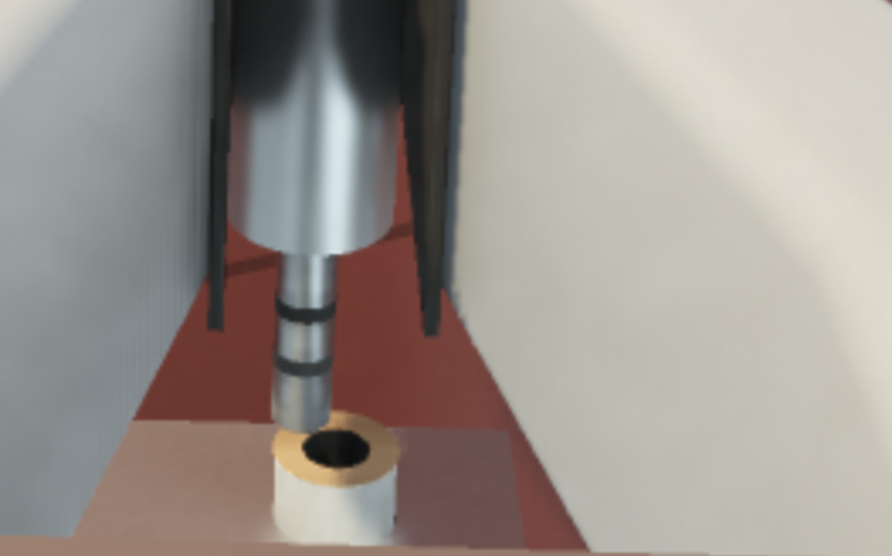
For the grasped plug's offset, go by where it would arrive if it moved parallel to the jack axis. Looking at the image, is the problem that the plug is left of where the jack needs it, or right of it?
It's left of it.

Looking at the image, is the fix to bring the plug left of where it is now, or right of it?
The fix is to bring it right.

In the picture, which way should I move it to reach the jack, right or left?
right

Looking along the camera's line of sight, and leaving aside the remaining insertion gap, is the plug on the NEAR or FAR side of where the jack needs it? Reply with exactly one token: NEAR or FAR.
NEAR

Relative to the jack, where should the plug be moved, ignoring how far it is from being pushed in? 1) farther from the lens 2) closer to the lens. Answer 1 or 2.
1
